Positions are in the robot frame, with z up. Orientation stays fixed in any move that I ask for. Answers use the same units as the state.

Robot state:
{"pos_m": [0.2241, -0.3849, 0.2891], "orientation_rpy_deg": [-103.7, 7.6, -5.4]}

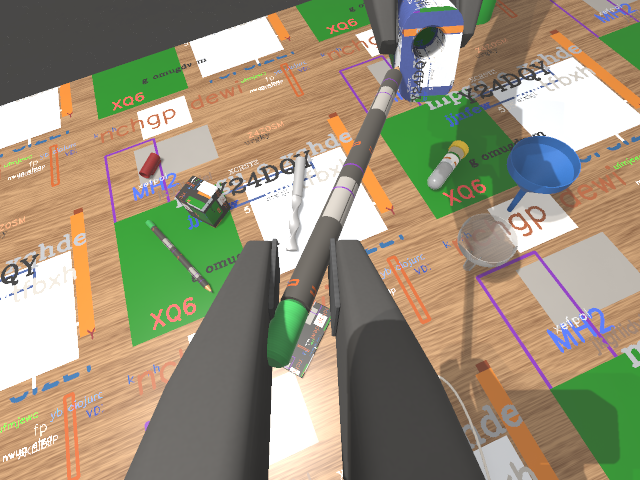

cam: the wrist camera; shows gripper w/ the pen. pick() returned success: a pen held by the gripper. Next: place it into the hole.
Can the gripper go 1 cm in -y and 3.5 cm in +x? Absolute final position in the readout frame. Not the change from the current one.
[0.2591, -0.3949, 0.2891]
